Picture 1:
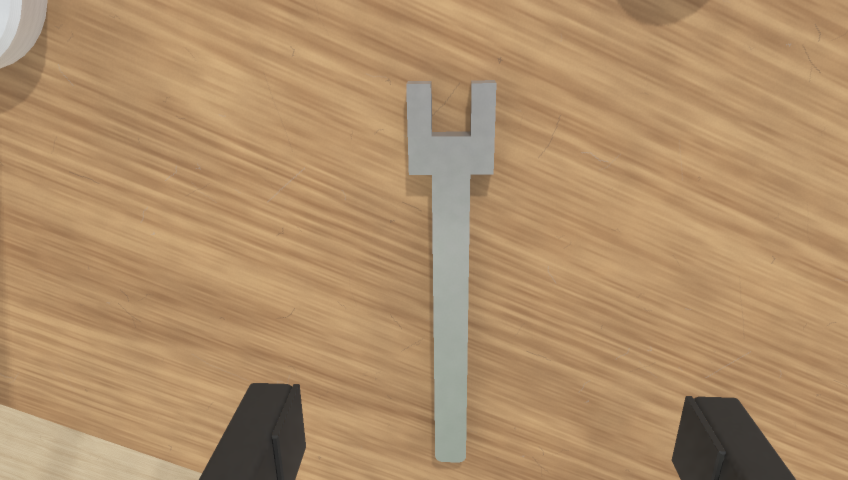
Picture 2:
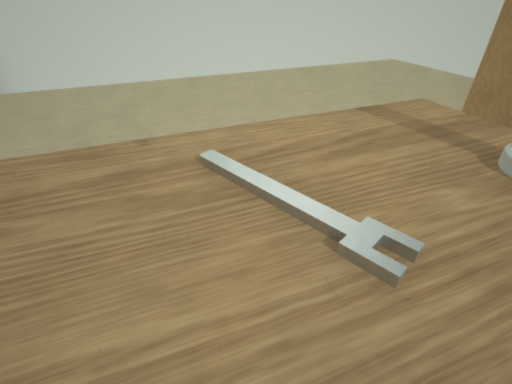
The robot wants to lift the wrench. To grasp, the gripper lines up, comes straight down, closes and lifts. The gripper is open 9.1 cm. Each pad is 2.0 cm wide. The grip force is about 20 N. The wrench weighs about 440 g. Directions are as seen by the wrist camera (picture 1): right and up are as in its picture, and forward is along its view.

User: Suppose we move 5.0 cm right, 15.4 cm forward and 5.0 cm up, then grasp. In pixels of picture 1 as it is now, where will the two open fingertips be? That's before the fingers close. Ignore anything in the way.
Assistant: (462, 228) and (638, 231)

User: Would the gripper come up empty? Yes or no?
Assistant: Yes
